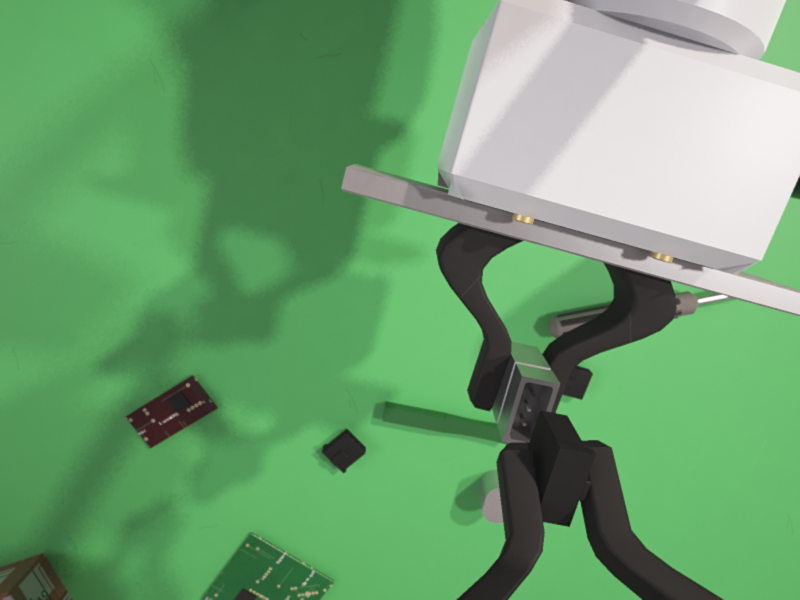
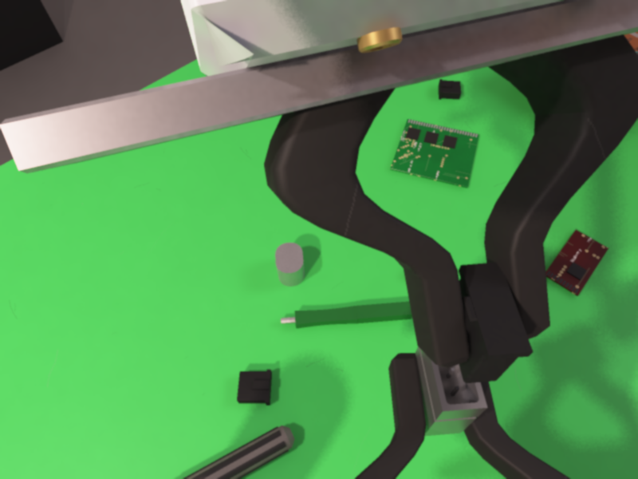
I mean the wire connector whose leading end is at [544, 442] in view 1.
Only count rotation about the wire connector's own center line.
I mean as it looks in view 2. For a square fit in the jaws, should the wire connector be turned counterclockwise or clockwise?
counterclockwise
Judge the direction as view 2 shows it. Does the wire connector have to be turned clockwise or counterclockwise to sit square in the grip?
counterclockwise
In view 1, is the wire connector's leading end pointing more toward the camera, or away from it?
away
